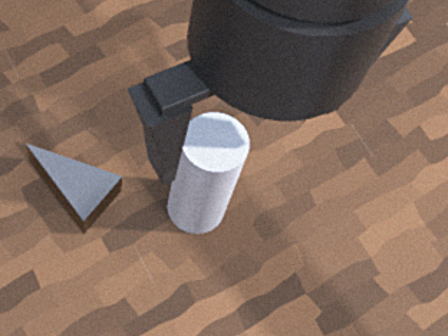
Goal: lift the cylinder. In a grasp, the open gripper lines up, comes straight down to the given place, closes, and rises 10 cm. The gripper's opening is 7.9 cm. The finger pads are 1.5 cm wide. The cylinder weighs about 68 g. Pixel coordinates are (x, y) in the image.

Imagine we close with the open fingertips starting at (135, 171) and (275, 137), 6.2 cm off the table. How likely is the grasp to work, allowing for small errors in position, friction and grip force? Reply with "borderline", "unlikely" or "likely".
likely
